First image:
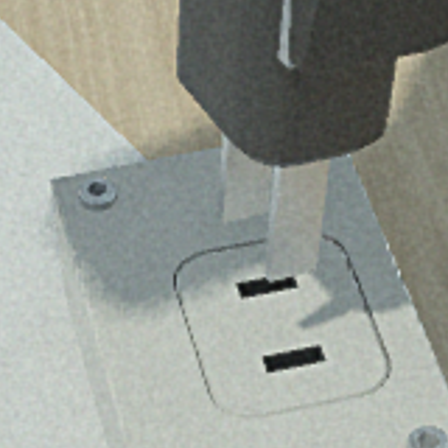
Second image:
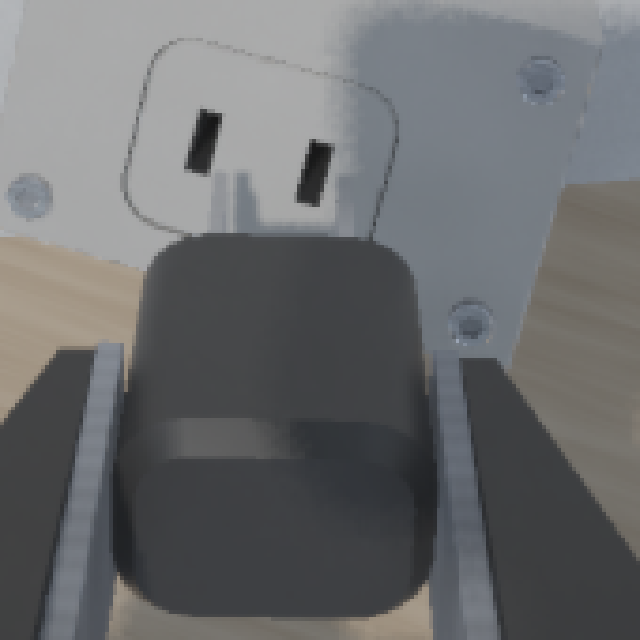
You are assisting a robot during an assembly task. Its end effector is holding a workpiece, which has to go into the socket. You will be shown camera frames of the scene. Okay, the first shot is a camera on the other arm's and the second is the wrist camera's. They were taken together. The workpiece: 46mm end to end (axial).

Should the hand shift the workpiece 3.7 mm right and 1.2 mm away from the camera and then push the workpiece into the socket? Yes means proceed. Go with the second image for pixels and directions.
No. That move goes the wrong way. Tilt the workpiece's tail end 9 degrees left and 6 degrees towards the camera, pivoting on its leading end. Roll it 12 degrees clockwise, as seen from its tail end. Shift the workpiece 3.7 mm left and 1.2 mm away from the camera. Then slide it straight in.

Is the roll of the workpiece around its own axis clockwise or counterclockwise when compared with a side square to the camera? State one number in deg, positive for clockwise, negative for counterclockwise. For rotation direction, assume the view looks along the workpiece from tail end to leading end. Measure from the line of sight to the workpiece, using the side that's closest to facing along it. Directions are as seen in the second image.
0
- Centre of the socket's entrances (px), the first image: x=280, y=321
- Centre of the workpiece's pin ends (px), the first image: x=265, y=245
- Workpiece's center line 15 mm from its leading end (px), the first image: x=276, y=137
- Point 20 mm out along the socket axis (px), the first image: x=282, y=203
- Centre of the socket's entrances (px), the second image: x=258, y=158
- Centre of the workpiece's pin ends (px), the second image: x=282, y=198
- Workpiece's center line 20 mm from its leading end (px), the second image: x=278, y=322
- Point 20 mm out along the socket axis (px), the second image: x=228, y=240
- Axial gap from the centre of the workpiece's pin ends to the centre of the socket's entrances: 9.8 mm
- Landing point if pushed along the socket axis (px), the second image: x=294, y=159
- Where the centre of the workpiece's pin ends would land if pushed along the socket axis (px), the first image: x=265, y=301
